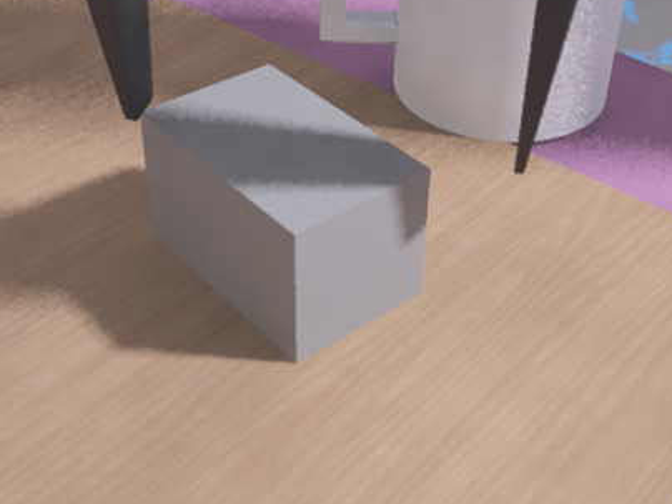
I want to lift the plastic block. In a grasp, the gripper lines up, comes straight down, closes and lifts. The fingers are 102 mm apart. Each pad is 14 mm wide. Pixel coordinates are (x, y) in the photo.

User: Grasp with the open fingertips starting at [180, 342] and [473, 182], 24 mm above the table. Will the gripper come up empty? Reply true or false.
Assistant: false
